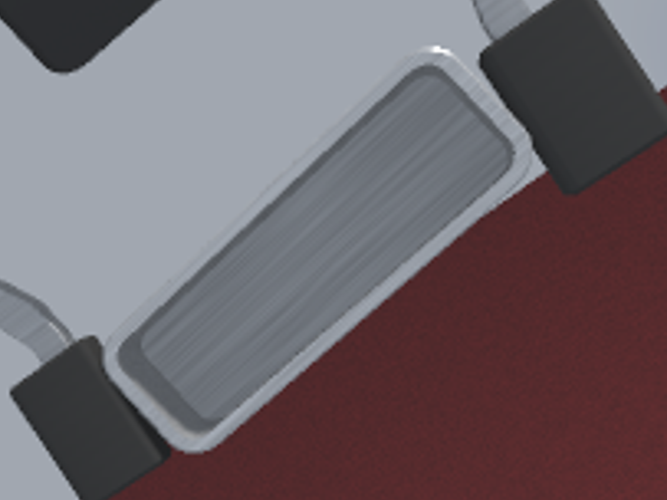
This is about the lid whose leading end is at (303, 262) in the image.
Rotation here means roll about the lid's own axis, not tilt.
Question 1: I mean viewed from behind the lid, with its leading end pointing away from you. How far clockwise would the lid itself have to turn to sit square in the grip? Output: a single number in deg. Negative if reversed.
-8
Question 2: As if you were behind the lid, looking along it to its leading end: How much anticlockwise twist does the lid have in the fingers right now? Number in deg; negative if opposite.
-8
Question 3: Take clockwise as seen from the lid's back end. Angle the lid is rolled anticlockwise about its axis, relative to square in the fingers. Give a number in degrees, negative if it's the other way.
-8
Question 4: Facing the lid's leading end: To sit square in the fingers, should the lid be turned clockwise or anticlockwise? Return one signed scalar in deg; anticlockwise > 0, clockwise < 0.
-8
